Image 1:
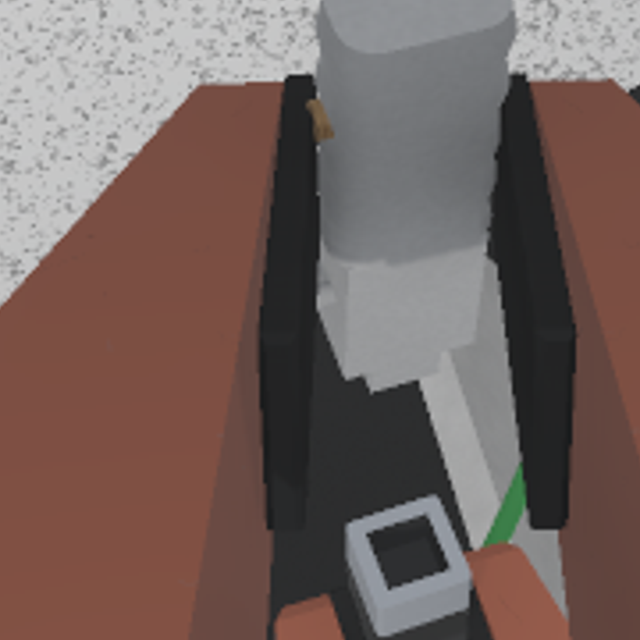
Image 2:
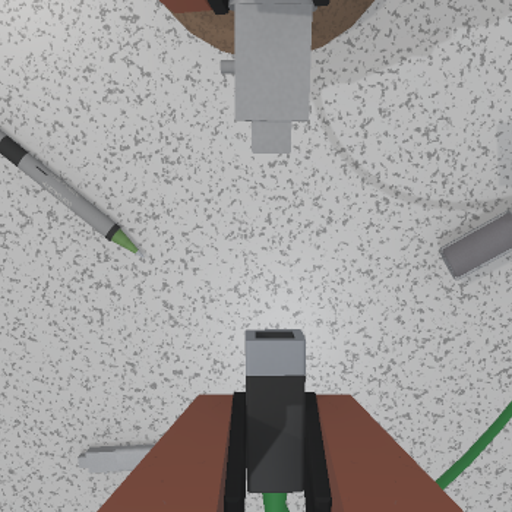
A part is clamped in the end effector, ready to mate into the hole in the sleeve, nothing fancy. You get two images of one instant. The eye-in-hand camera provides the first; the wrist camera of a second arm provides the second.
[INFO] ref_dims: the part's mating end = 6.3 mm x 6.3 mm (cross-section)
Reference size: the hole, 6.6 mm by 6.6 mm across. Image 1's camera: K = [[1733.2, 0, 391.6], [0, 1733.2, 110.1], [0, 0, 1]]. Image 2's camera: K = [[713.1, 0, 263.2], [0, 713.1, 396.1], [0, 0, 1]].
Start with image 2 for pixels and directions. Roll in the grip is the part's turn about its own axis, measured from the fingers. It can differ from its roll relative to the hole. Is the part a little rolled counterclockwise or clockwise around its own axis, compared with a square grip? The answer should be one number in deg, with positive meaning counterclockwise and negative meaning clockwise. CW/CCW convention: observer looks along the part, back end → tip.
+19
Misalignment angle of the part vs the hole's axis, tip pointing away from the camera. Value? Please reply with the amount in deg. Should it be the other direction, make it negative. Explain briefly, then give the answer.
If it were straight, the part would be seen about 93° from end-on
It's seen about 89° from end-on
Its back end leans 93 - 89 = 4° closer to the camera, so its tip points farther from the camera
Answer: +4
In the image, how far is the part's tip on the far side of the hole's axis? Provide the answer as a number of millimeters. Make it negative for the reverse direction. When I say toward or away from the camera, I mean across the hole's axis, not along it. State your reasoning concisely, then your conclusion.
Image 2: tip at (270, 153), hole at (274, 334)
Image 1: tip at (392, 355), hole at (407, 551)
Let g be the gap along the axis, d the offset away from image 2's camera, and s the offset to the right in image 2
s ≈ -0.6 mm
In image 2 it looks 29.7 mm out along the axis: 0.98 g + 0.2 d = 29.7
In image 1 it looks 16.7 mm out along the axis: 0.48 g + 0.83 d + 0.28 s = 16.7
Solving: g = 29.7 mm, d = 3.2 mm
Answer: +3.2
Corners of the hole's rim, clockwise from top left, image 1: (365, 533), (427, 513), (450, 569), (388, 590)
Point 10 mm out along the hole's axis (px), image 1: (408, 499)
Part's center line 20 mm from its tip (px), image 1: (402, 221)
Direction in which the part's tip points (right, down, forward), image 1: [-0.04, 0.64, 0.77]
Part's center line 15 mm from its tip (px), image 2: (272, 52)
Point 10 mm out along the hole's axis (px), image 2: (274, 276)
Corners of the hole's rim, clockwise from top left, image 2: (254, 331), (292, 331), (295, 338), (255, 339)
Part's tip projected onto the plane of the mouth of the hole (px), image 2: (271, 331)
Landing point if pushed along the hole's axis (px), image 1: (392, 525)
